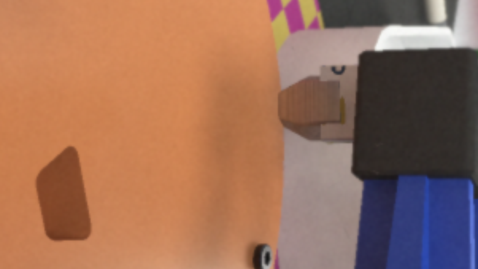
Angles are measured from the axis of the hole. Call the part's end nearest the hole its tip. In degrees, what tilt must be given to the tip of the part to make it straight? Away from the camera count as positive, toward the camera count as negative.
+7°
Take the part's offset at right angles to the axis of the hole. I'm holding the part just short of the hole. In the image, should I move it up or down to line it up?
down
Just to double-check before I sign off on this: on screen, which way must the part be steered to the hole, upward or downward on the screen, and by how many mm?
Downward, 12.0 mm
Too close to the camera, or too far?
Too far.
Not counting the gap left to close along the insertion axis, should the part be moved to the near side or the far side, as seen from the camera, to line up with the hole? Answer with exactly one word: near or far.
near
